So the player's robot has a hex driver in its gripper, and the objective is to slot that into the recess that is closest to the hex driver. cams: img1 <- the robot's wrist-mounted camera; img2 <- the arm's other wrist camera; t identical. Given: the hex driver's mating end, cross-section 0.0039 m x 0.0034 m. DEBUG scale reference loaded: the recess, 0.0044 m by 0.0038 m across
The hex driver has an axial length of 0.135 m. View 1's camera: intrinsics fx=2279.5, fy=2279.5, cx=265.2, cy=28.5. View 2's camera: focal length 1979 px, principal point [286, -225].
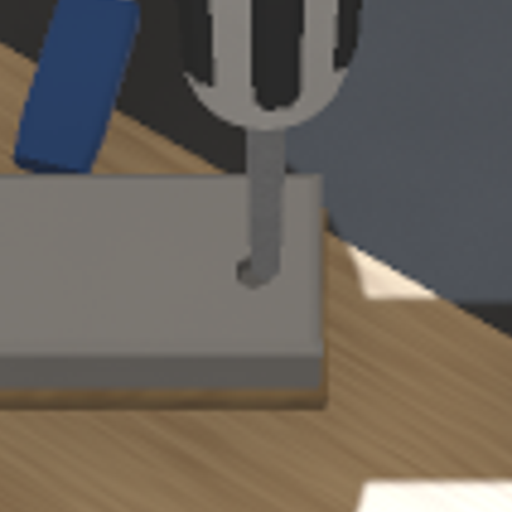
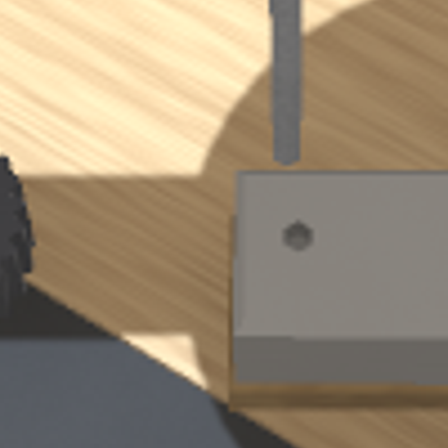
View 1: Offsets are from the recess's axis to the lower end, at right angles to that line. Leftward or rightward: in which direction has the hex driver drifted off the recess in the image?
Rightward
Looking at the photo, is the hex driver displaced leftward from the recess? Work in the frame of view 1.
No
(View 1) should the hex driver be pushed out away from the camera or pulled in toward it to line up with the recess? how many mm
pushed out away from the camera, 4.3 mm
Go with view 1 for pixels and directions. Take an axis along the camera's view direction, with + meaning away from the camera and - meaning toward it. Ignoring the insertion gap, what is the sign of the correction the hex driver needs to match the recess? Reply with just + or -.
+
